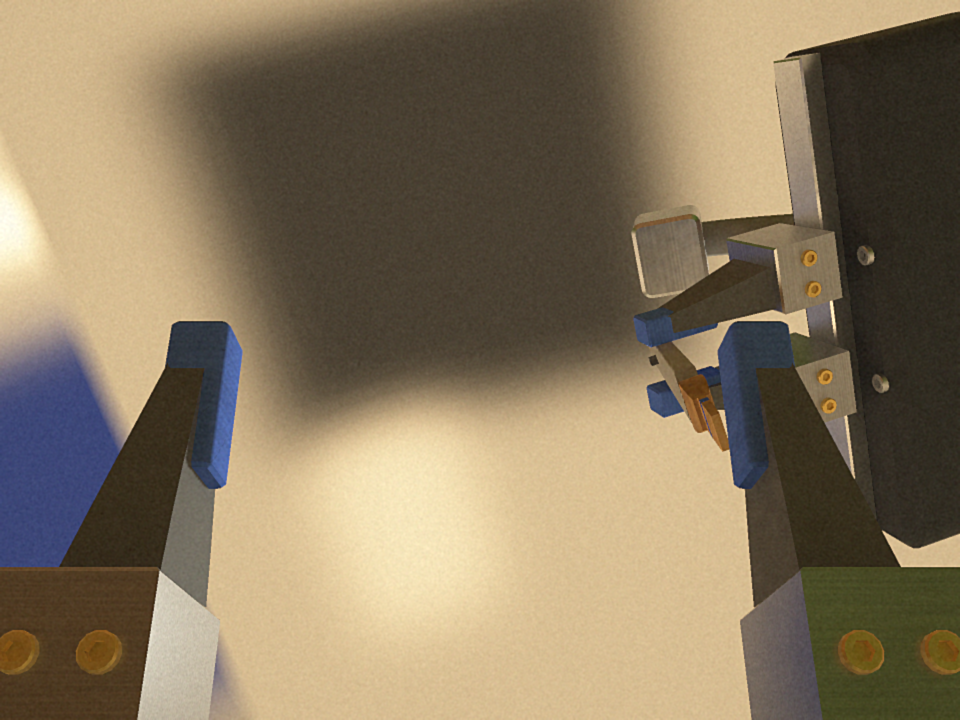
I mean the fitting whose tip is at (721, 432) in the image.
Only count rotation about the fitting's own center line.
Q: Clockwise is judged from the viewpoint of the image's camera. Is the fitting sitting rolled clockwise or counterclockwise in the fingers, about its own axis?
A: Counterclockwise
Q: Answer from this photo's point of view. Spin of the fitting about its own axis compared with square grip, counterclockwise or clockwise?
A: Counterclockwise
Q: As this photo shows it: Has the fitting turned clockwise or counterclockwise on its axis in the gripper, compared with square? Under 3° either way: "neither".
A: Counterclockwise
